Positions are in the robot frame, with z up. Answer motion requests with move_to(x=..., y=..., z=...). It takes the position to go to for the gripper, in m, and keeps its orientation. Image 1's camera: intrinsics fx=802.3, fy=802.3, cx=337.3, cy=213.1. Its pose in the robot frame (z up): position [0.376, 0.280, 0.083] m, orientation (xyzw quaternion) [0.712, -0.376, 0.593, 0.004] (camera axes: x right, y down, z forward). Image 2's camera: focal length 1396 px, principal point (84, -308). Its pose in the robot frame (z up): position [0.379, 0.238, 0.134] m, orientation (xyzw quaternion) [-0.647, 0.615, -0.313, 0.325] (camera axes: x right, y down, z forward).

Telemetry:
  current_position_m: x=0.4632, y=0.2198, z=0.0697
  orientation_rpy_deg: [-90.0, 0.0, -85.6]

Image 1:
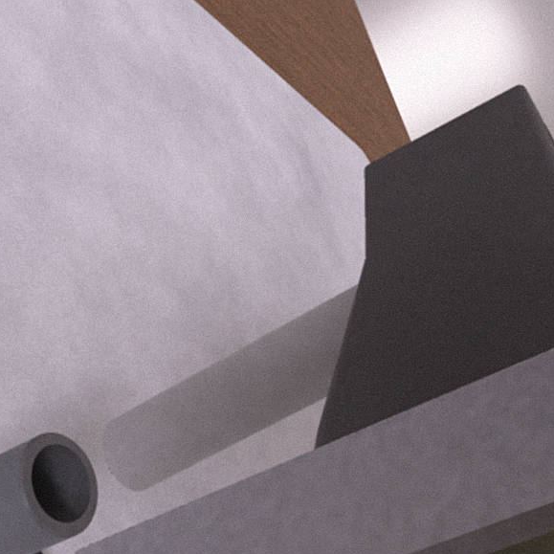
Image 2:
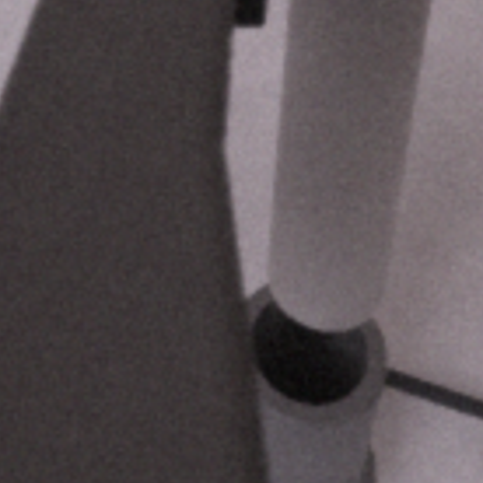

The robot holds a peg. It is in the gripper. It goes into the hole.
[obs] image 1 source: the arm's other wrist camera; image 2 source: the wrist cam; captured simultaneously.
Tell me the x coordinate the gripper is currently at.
0.4632 m

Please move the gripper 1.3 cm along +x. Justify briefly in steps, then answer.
Now at x=0.4632, y=0.2198, z=0.0697
Move by x=0.0130, y=0.0000, z=0.0000
x: 0.4632 + 0.0130 = 0.4762
y: 0.2198 + 0.0000 = 0.2198
z: 0.0697 + 0.0000 = 0.0697
Answer: move_to(x=0.4762, y=0.2198, z=0.0697)

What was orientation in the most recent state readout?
[-90.0, 0.0, -85.6]
